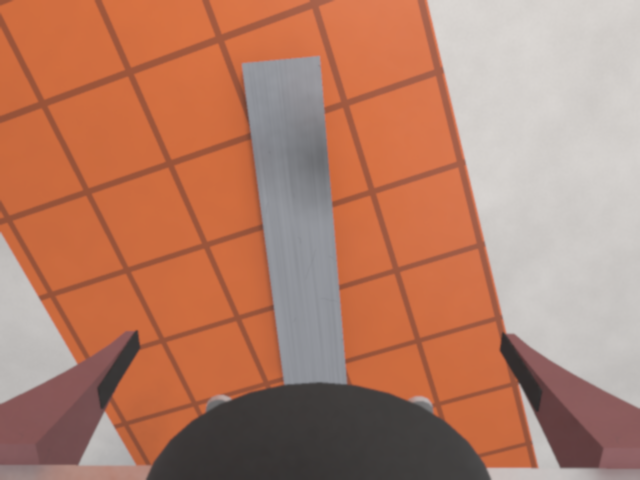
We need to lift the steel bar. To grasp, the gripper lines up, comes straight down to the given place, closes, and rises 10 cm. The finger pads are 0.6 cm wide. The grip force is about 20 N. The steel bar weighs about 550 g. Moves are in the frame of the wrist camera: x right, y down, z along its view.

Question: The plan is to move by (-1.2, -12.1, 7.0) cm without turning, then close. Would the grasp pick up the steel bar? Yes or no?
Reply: No
